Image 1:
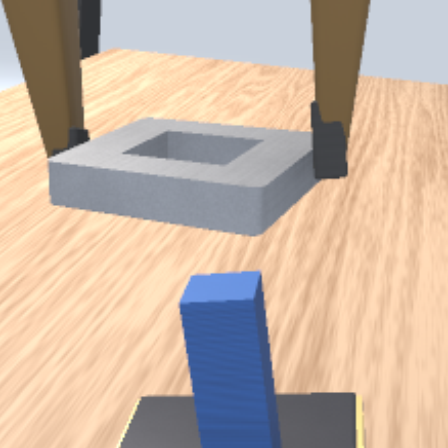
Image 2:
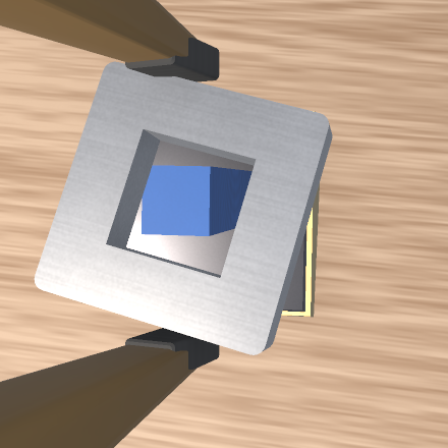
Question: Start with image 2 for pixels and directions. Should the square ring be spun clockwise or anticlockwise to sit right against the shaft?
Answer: anticlockwise
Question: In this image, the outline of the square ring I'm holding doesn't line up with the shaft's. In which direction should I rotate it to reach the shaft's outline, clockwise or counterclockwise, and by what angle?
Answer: Counterclockwise, 14°.
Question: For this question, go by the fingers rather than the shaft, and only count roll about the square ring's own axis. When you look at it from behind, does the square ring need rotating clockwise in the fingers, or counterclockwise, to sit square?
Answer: counterclockwise
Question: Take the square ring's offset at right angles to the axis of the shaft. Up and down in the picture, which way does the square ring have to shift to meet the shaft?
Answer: Up
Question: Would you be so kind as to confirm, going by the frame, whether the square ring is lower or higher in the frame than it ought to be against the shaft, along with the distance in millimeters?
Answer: Lower, 2.5 mm
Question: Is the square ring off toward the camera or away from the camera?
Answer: toward the camera
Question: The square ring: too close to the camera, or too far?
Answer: Too close
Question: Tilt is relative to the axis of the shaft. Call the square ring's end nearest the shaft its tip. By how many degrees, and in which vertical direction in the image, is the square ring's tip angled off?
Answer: 9° down
